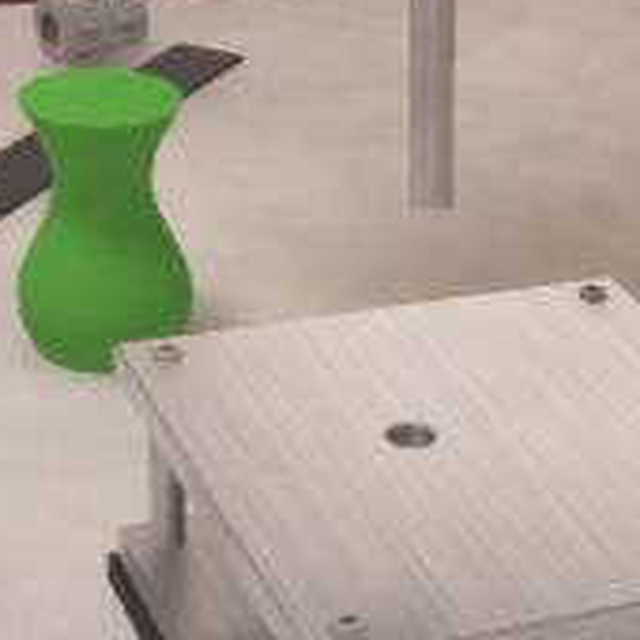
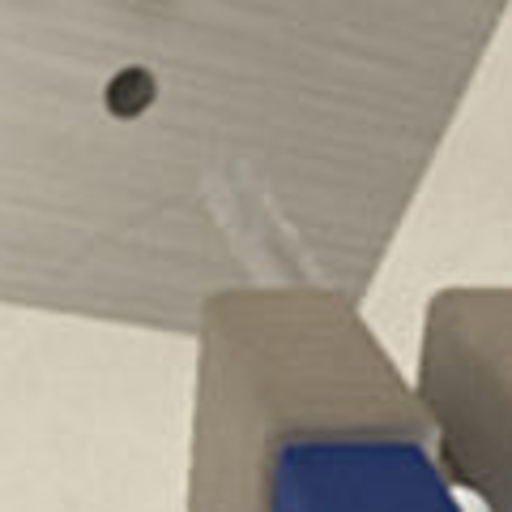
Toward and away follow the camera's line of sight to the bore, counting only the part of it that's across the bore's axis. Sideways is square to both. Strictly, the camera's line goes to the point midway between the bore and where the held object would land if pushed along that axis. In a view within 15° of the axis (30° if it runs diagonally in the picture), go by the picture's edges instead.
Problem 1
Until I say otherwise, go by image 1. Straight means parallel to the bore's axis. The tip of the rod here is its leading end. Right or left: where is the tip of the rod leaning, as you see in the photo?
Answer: right

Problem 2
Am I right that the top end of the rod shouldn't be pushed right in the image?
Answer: No

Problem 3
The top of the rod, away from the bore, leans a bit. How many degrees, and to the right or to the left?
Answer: 3° to the left

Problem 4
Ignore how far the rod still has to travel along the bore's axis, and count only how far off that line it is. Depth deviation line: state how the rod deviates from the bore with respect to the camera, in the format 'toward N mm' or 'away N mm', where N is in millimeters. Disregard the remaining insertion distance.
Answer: away 4 mm

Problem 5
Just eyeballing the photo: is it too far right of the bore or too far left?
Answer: It's too far right.

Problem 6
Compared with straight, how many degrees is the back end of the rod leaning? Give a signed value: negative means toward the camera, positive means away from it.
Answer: +16°

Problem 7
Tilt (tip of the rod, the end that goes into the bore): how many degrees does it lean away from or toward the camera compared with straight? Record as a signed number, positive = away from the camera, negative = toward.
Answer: -16°
